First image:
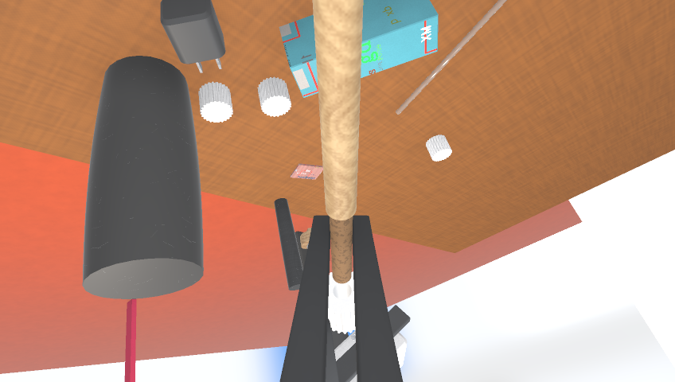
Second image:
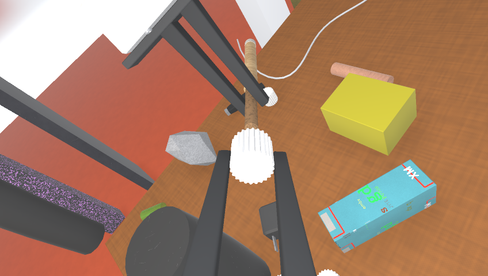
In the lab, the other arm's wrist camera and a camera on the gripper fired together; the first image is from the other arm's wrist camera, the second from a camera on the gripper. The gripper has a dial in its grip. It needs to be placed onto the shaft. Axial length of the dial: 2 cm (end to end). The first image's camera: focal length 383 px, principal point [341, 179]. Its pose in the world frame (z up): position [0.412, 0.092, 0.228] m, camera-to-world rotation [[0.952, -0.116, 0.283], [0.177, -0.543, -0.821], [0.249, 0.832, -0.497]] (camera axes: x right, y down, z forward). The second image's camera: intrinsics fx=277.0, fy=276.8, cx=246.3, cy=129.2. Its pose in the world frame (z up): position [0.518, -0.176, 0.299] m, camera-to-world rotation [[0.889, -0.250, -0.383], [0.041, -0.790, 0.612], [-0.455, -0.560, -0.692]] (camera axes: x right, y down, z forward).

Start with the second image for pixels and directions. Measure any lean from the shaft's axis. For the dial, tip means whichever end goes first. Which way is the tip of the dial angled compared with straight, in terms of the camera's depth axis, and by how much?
Away from the camera, 4.8°
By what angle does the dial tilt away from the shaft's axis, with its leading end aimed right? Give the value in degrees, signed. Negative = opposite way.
-0.1
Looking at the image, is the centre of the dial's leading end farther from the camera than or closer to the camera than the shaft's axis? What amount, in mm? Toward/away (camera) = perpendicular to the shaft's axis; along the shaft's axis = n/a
0.0 mm
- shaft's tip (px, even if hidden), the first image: [341, 276]
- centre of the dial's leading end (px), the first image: [342, 290]
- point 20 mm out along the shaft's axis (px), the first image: [342, 296]
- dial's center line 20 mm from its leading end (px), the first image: [344, 311]
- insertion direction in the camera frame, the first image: [-0.01, -0.67, -0.74]
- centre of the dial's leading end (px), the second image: [251, 144]
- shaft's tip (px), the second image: [251, 129]
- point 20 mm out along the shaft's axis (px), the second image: [251, 151]
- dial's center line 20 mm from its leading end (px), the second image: [252, 167]
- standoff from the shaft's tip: 14.3 mm
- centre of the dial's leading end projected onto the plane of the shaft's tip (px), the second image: [251, 129]
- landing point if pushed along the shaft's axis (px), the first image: [342, 275]
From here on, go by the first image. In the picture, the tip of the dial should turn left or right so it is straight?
right
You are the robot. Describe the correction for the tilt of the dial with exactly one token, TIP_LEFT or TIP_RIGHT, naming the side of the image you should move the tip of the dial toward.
TIP_RIGHT
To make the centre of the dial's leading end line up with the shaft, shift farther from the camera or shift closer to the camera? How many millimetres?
closer, 0.1 mm
